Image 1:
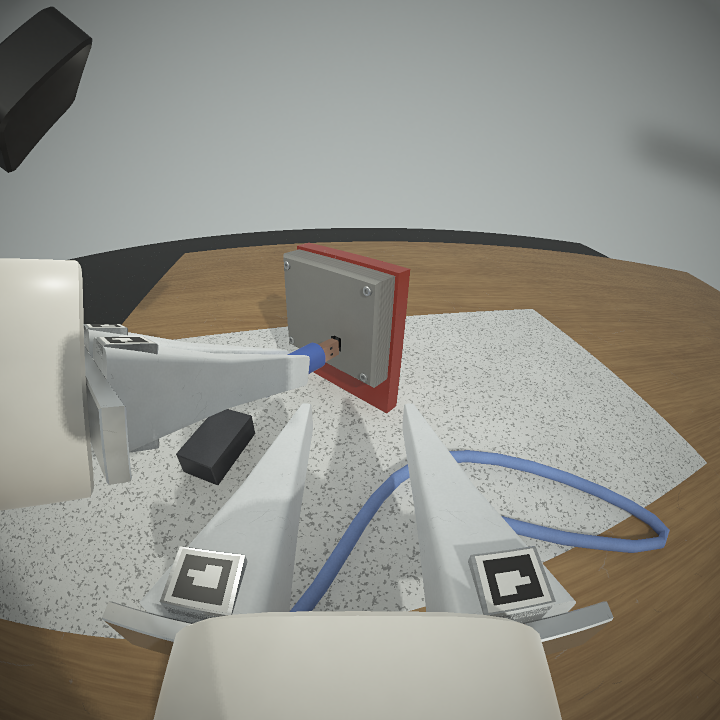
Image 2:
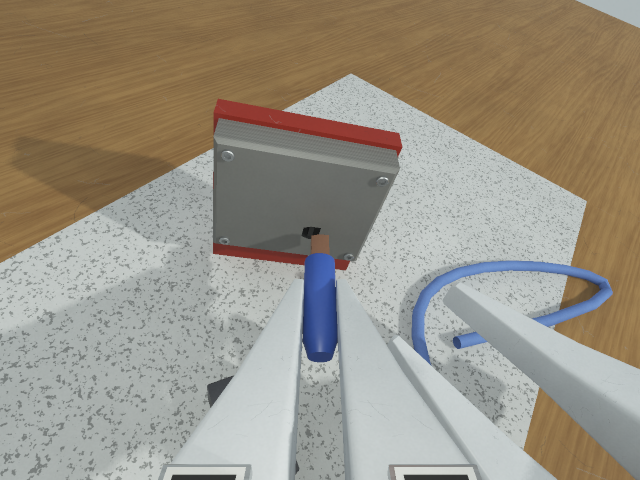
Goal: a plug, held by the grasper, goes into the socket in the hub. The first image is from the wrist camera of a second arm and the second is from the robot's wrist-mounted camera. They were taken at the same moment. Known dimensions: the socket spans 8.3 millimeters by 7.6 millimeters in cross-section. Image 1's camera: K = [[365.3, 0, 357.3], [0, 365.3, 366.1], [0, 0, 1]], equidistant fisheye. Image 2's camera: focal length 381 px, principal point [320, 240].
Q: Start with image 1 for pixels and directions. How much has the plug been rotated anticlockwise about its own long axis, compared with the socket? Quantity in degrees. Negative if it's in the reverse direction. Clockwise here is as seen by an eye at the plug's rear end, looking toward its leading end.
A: 5
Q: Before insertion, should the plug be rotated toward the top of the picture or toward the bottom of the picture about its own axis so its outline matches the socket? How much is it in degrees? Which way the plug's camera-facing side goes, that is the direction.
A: 5° down
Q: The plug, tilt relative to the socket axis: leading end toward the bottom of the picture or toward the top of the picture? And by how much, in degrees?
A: 0°
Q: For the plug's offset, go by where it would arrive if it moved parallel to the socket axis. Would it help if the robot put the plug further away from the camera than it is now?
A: Yes
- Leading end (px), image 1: [334, 345]
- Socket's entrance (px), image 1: [335, 342]
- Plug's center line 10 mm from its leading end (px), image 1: [320, 352]
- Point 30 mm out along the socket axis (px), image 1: [293, 364]
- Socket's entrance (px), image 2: [310, 233]
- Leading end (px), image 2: [319, 240]
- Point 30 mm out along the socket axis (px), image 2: [309, 289]
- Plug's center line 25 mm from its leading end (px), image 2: [319, 288]
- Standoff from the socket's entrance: 5.0 mm
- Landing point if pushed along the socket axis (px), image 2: [319, 231]
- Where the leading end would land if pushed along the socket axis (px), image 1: [340, 342]
